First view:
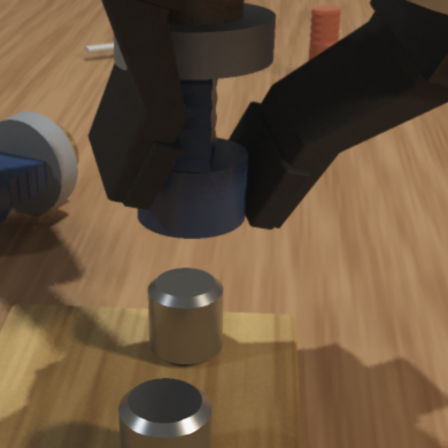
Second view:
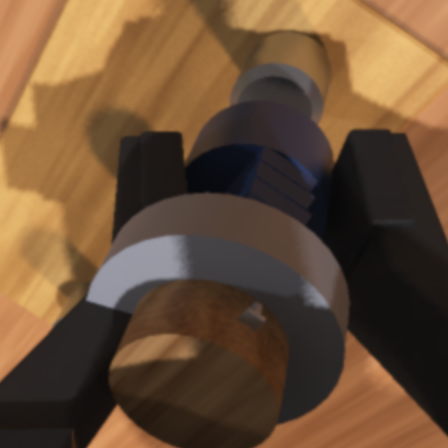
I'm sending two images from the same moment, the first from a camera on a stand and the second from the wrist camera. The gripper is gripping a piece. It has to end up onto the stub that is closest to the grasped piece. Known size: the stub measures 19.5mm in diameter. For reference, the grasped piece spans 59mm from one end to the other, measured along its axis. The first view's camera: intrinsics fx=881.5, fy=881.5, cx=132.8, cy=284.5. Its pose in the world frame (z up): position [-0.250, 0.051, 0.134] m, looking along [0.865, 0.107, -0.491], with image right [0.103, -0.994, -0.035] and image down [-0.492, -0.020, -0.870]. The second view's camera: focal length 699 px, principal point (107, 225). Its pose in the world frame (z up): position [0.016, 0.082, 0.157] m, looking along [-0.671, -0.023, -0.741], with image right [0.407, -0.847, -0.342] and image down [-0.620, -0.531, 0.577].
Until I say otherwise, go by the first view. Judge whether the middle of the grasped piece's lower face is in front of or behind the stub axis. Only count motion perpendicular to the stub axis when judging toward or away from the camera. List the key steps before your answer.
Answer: The first view: leading end at (190, 216), stub at (185, 282)
The second view: leading end at (261, 163), stub at (273, 110)
Let g be the gap along the axis, d the offset away from the first view's camera, and s the offset to the right in the first view
s ≈ 1.5 mm
In the first view it looks 16.1 mm out along the axis: 0.87 g + 0.49 d = 16.1
In the second view it looks 10.0 mm out along the axis: 0.47 g - 0.86 d + 0.2 s = 10.0
Solving: g = 19.0 mm, d = -0.9 mm
Final answer: In front

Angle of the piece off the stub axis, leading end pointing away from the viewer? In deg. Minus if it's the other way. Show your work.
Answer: If it were straight, the piece would be seen about 65° from end-on
It's seen about 66° from end-on
Its tail end leans 66 - 65 = 1° away from the viewer, so its leading end points toward the viewer
Final answer: -1

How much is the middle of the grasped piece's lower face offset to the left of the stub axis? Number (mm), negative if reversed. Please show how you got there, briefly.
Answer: Leading end at (190, 216), stub at (185, 282)
Gap along the axis ≈ 18.9 mm
Pushed straight on, it lands at (191, 283)
Its miss has a component of 5.8 px to the right
Scale that way ≈ 3.91 px/mm
Offset = 5.8 / 3.91 = 1.5 mm
Final answer: -1.5

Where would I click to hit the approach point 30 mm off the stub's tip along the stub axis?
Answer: (184, 173)

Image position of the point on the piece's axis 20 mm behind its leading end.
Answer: (192, 138)

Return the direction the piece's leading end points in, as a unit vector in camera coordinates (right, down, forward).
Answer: [0.02, 0.88, 0.47]

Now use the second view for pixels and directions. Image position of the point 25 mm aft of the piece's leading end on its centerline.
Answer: (238, 241)

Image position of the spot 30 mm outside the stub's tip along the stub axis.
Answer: (245, 188)

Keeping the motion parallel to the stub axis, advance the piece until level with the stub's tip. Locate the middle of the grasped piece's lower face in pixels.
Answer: (277, 117)

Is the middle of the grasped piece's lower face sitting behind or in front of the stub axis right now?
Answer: Behind

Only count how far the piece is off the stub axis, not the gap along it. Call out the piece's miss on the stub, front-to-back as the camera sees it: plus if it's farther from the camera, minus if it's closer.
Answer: +1.2 mm
